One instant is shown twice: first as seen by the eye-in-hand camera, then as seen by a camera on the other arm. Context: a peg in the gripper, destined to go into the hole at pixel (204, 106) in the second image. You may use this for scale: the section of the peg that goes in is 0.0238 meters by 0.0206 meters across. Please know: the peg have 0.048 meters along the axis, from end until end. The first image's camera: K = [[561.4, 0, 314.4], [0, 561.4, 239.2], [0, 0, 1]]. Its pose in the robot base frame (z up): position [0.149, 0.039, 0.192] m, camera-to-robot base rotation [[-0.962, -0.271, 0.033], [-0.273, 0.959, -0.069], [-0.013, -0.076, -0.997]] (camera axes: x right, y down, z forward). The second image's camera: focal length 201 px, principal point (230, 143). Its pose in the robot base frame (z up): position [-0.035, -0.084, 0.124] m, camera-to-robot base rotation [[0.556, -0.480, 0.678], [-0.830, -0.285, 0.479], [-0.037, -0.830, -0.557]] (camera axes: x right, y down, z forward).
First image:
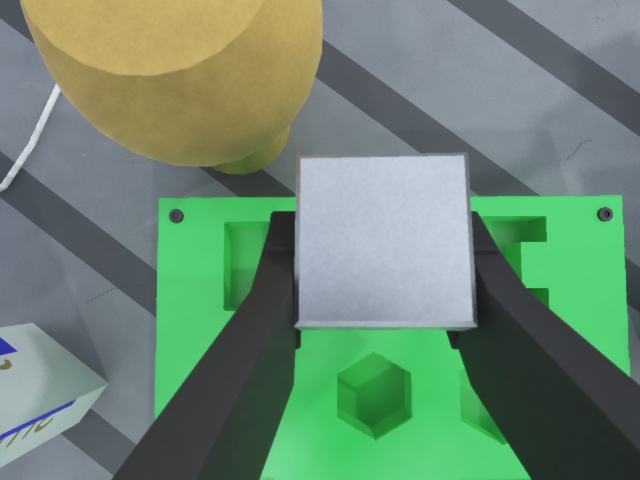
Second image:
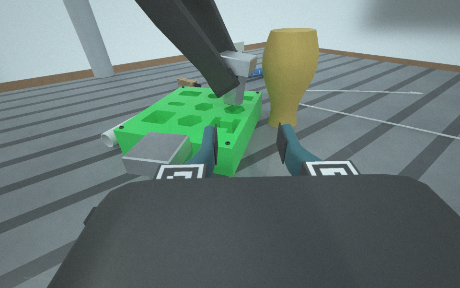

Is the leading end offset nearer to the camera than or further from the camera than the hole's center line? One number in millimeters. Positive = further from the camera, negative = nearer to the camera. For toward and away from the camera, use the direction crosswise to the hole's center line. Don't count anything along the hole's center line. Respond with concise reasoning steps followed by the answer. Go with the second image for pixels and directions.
The second image: leading end at (231, 101), hole at (204, 106)
The first image: leading end at (373, 274), hole at (374, 395)
Let g be the gap along the axis, d the offset away from the second image's camera, and s the offset to the right in the second image
s ≈ 31.4 mm
In the second image it looks 2.0 mm out along the axis: 0.92 g + 0.39 d - 0.03 s = 2.0
In the first image it looks 13.4 mm across the axis (right is positive): -1.0 d + 0.03 s = 13.4
Solving: g = 8.5 mm, d = -12.5 mm
Answer: -12.5

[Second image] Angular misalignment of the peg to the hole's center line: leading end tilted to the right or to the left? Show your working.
Leading end at (231, 101)
30 mm back along its center line: (235, 73)
If it were straight, that would be at (230, 73)
The difference has a component of 4.3 px to the right
At about 0.99 px/mm, that's 4.3 / 0.99 = 4.3 mm
Its rear end leans asin(4.3 / 30) = 8° that way, so its leading end points to the left
Answer: left
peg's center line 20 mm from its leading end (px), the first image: (376, 262)
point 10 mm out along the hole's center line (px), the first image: (377, 403)
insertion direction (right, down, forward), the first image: [0.01, 0.08, 1.00]
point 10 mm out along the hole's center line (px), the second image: (203, 98)
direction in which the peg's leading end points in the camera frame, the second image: [-0.11, 0.83, 0.55]
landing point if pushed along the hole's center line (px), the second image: (232, 109)
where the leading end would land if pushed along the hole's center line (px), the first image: (370, 275)
